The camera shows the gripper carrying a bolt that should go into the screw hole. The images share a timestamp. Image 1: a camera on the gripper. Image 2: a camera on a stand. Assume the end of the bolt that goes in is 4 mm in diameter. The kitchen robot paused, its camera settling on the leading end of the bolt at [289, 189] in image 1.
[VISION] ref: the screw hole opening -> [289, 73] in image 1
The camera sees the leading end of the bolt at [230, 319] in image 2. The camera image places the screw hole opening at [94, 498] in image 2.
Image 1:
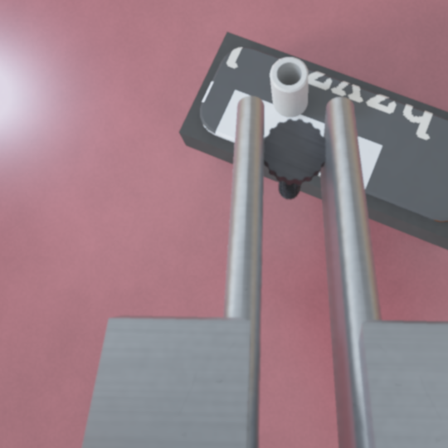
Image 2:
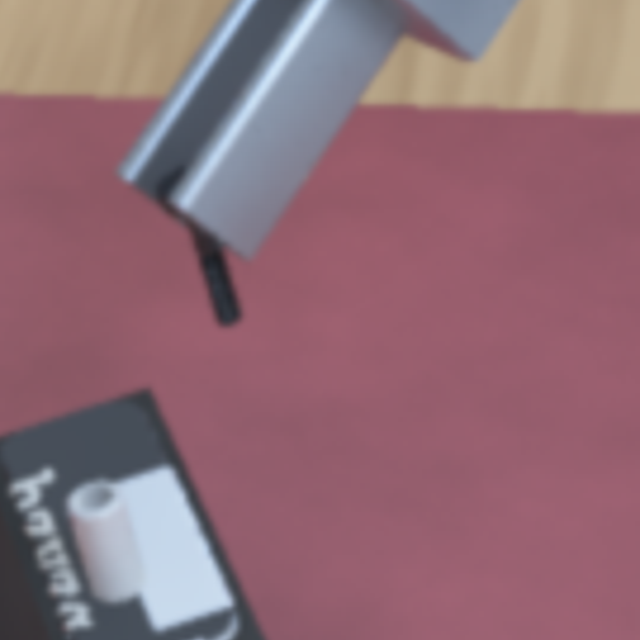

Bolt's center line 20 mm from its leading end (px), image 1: [293, 156]
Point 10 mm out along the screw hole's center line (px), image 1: [288, 53]
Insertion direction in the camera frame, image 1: [0.06, 0.29, 0.96]
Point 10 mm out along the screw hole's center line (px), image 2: [78, 443]
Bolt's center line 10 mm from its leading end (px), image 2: [213, 262]
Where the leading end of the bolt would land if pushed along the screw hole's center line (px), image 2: [251, 399]
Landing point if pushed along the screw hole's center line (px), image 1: [290, 206]

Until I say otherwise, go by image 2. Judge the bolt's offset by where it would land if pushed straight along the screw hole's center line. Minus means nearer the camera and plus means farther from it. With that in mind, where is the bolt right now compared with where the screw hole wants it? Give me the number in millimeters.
+13.7 mm

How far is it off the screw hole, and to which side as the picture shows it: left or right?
25.4 mm to the right

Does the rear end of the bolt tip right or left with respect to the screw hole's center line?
Left
